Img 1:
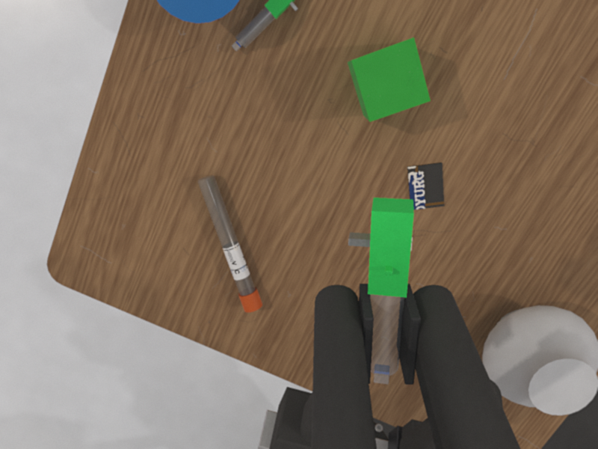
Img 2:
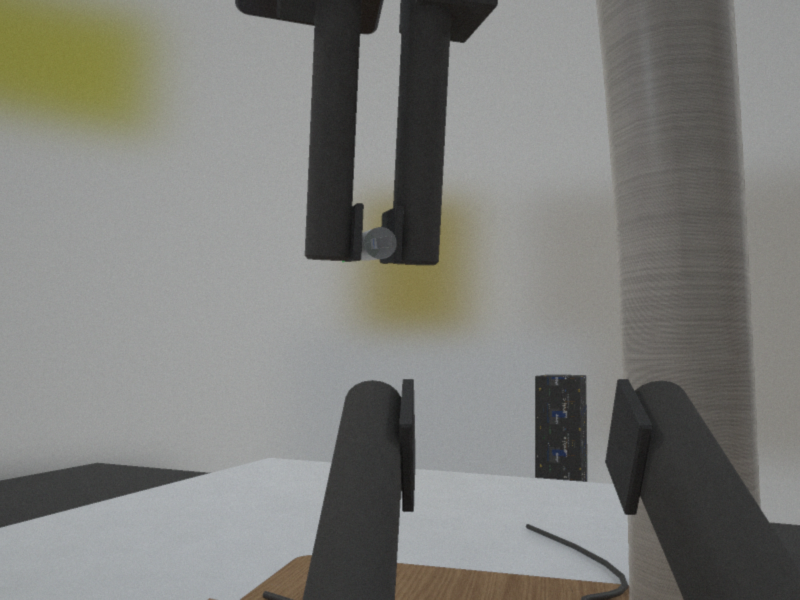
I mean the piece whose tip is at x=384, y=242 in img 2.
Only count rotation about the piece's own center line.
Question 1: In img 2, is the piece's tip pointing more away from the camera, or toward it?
Toward

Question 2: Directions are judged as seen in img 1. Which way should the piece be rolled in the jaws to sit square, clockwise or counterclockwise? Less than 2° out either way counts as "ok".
Counterclockwise

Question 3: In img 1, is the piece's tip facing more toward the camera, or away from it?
Away

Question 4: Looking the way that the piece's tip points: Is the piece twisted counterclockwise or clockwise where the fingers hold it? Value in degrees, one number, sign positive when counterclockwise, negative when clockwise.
-9

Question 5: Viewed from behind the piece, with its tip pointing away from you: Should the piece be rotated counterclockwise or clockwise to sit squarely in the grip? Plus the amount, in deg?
Counterclockwise, 9°
